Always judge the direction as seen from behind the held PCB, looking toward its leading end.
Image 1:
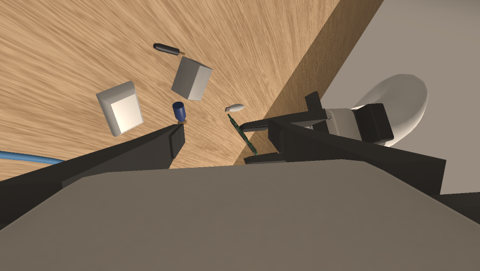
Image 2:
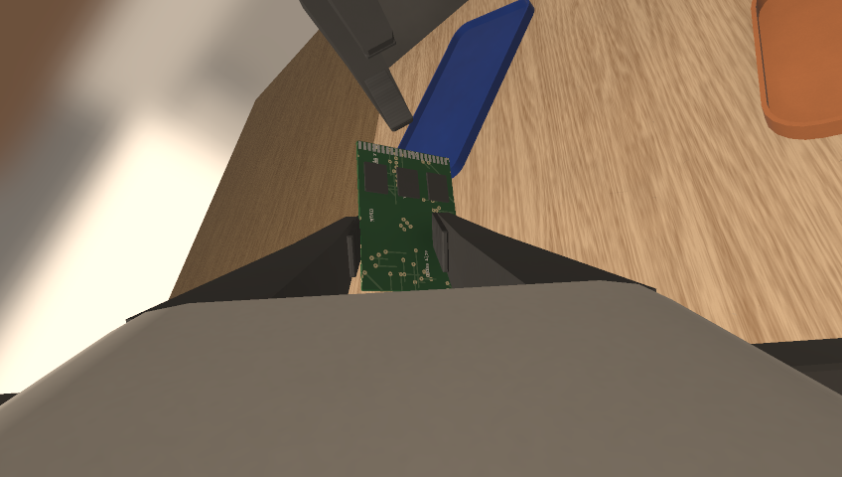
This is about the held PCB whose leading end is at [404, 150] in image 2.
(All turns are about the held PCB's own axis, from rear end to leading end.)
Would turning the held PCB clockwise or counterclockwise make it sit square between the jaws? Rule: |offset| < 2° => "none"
counterclockwise
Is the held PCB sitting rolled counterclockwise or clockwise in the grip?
clockwise
